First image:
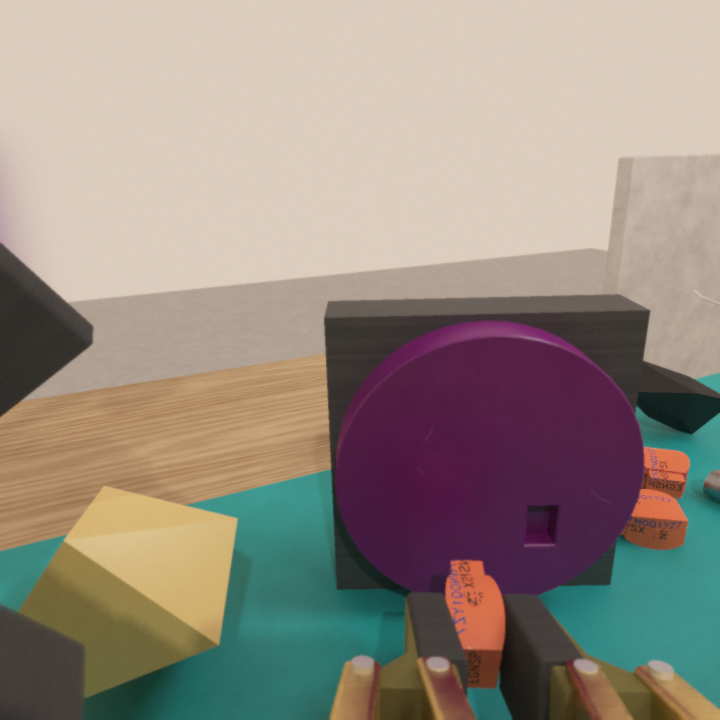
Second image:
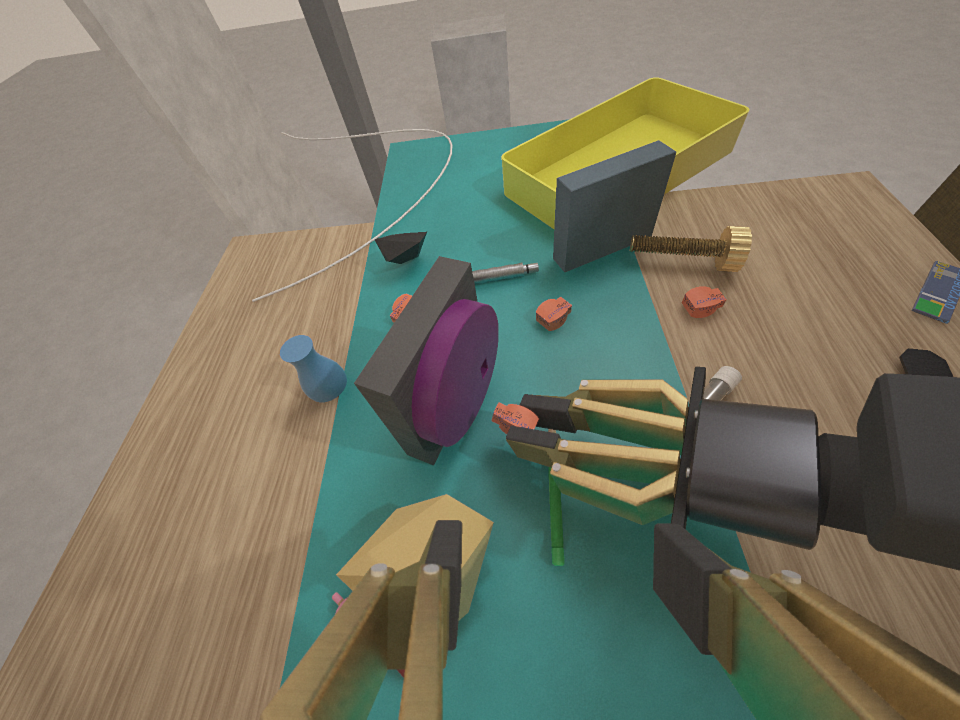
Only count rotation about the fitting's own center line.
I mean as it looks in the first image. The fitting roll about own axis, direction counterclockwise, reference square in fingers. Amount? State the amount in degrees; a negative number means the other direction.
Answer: 2.5

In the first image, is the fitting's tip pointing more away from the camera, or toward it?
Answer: Away
